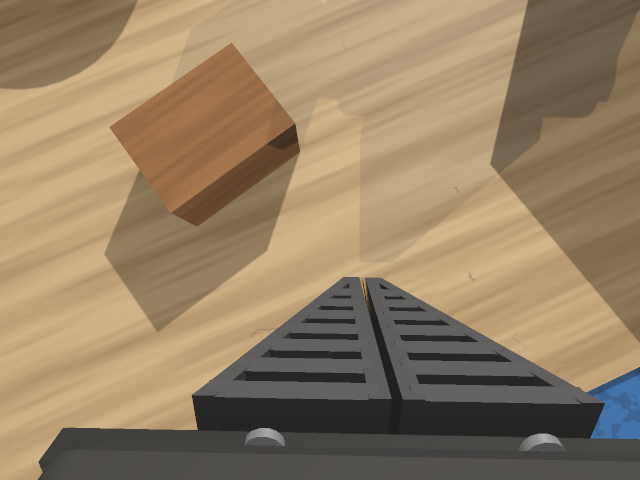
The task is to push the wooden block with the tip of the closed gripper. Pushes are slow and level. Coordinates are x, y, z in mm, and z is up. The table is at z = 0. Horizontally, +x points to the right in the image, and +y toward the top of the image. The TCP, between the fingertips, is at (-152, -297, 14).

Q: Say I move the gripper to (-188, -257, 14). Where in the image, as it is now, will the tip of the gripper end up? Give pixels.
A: (230, 159)

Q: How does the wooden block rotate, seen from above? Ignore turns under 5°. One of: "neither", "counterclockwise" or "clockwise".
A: neither
